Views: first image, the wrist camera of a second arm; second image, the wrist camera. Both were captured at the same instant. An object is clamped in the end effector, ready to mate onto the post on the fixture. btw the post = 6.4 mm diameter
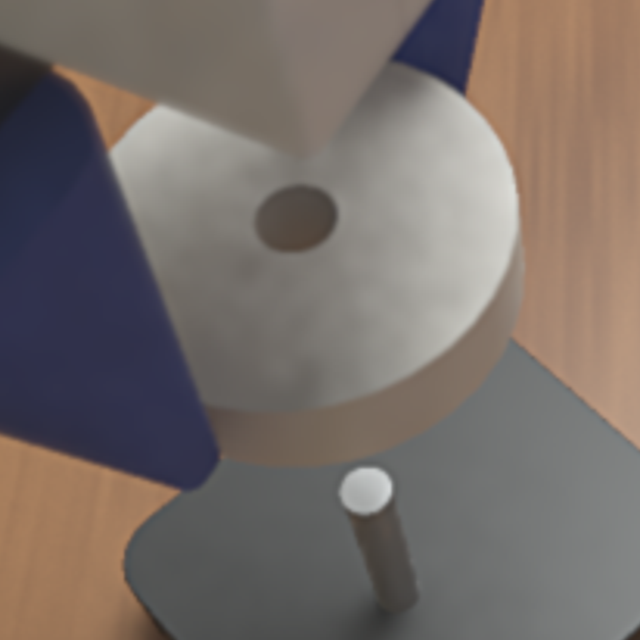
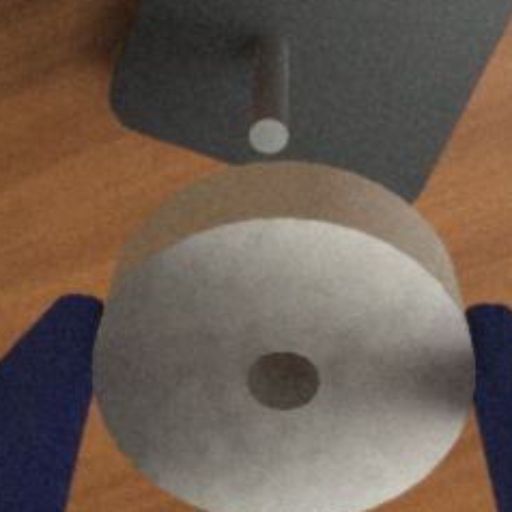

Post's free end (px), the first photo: (366,490)
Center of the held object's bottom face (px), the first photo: (316,283)
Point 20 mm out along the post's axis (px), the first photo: (340,409)
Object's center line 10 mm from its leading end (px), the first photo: (297,224)
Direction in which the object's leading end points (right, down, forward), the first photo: [0.04, 0.50, 0.86]
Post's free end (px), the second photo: (268,136)
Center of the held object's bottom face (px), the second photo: (284,311)
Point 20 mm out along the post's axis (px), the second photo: (265,211)
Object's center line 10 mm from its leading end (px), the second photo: (283,375)
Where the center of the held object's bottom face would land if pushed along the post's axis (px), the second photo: (286,132)
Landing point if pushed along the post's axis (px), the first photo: (372,469)

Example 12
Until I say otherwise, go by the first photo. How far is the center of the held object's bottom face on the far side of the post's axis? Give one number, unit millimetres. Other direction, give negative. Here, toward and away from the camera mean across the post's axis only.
+3

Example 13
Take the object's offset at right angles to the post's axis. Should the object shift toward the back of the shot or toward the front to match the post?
Toward the front

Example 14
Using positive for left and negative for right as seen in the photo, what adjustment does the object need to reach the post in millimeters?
+2 mm

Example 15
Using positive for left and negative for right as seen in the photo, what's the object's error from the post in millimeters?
-2 mm
